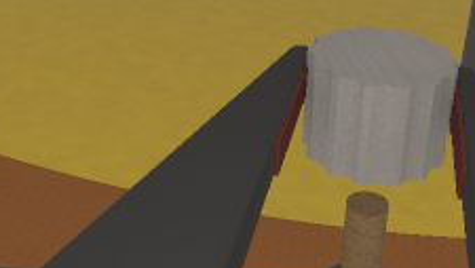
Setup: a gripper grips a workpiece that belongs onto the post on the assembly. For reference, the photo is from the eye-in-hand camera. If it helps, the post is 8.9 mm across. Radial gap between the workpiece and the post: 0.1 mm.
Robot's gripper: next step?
It's lined up and straight, so guide it straight on.

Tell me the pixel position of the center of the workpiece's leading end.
[374, 145]

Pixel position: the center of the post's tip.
[367, 203]

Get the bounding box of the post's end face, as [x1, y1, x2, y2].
[346, 191, 389, 216]

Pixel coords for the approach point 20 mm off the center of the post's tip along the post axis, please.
[376, 122]

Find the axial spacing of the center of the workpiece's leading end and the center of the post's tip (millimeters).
15

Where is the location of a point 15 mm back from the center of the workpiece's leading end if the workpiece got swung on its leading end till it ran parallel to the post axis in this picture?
[381, 79]

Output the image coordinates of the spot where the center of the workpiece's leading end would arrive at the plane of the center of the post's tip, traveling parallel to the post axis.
[367, 203]
